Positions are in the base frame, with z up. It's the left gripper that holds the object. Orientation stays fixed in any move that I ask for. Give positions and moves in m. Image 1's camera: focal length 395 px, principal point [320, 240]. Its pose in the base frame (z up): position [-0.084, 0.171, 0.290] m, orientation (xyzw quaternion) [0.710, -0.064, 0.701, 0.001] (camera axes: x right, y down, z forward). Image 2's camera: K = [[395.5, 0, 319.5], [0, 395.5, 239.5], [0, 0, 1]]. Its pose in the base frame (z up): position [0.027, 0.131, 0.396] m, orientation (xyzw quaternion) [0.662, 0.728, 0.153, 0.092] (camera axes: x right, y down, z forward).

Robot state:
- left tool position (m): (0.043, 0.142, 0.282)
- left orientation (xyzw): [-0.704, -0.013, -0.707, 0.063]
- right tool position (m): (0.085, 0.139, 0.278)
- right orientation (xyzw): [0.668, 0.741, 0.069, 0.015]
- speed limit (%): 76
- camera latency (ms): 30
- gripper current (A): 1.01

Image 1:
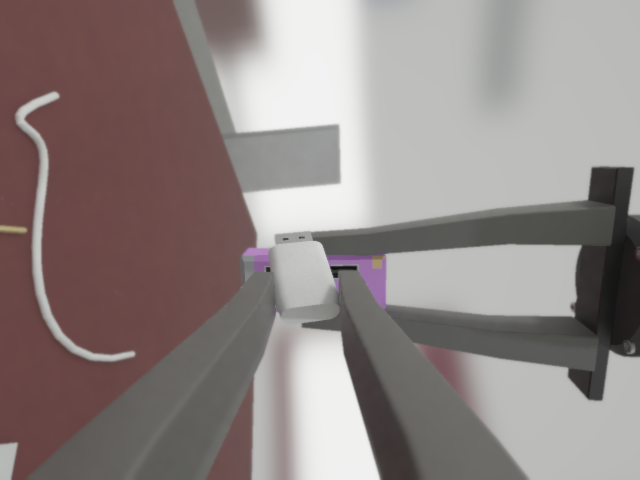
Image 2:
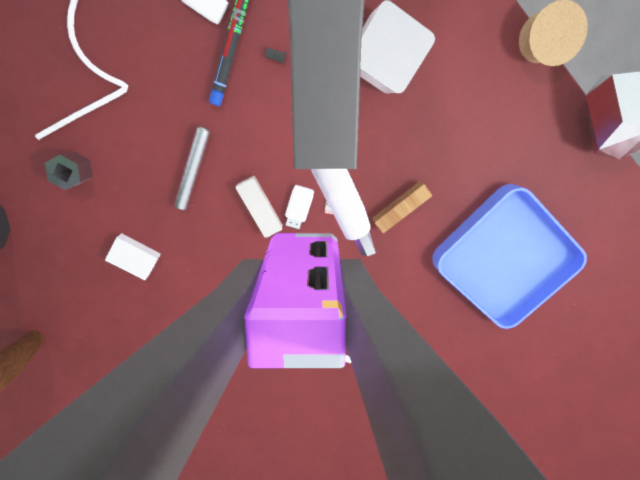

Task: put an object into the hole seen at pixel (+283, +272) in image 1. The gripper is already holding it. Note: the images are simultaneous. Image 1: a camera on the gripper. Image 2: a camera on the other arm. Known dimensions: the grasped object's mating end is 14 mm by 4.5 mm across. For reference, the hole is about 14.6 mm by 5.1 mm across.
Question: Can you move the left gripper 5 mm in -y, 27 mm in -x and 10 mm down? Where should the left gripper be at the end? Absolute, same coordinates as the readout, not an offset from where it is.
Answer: (0.016, 0.137, 0.272)

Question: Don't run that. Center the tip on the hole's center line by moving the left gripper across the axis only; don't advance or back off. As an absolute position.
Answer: (0.045, 0.127, 0.277)
